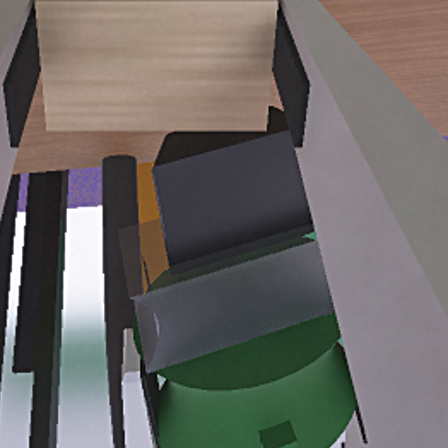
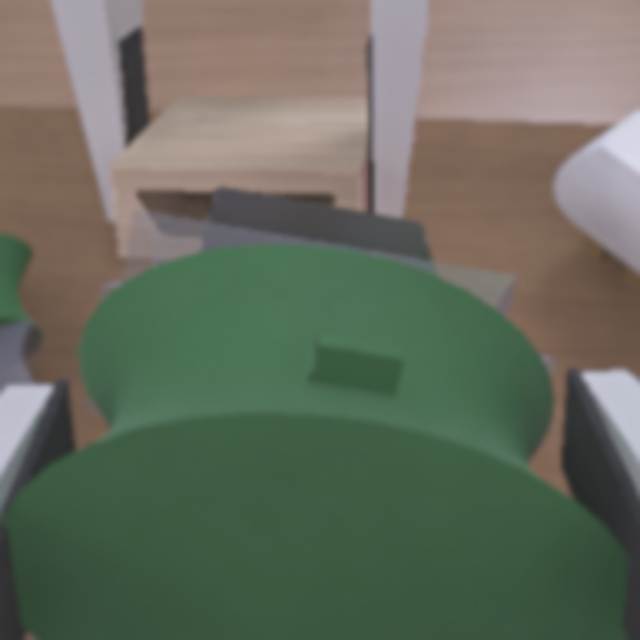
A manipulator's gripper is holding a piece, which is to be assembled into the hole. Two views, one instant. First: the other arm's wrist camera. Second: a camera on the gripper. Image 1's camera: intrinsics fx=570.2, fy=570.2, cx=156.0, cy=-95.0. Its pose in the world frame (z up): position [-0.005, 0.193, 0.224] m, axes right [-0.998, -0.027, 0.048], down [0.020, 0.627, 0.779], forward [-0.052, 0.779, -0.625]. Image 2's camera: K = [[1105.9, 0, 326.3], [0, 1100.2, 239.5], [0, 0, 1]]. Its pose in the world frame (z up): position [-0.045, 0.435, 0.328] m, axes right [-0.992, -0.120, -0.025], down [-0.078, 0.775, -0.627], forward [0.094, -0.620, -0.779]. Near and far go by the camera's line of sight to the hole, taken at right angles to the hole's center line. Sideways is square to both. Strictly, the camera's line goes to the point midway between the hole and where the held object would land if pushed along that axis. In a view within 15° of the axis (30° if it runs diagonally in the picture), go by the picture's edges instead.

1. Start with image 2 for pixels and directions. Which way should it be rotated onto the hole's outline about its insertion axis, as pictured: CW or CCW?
CCW
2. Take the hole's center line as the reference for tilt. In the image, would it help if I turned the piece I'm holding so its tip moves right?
Yes
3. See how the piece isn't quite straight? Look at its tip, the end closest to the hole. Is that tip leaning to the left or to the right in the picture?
Left
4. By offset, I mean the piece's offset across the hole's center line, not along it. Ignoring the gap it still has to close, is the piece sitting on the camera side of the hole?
Yes
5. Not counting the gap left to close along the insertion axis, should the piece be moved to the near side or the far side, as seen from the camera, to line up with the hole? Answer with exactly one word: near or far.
far
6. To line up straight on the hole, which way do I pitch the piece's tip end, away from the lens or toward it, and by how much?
Toward the lens, 3°
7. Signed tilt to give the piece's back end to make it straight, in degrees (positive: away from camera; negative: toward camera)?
+3°
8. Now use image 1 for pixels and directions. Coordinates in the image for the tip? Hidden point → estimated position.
(225, 131)
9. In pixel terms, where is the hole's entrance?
(156, 102)
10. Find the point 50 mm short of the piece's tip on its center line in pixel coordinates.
(244, 288)
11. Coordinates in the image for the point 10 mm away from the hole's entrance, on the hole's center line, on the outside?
(156, 138)
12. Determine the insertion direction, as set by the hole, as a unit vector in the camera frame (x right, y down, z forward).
[0.00, -0.93, -0.37]
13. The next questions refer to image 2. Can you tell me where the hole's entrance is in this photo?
(235, 215)
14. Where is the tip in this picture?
(315, 225)
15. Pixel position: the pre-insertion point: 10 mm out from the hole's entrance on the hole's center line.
(224, 236)
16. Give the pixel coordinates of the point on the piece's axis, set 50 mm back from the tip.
(319, 366)
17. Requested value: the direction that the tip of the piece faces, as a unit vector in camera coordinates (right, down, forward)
[-0.02, -0.36, 0.93]
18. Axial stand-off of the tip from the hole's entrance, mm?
7 mm
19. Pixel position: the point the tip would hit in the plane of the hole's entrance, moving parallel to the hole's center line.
(320, 211)
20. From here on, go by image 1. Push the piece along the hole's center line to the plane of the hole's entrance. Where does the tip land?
(227, 105)
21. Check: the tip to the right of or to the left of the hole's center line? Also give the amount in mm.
right, 15 mm
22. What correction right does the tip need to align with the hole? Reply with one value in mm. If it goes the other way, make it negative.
-15
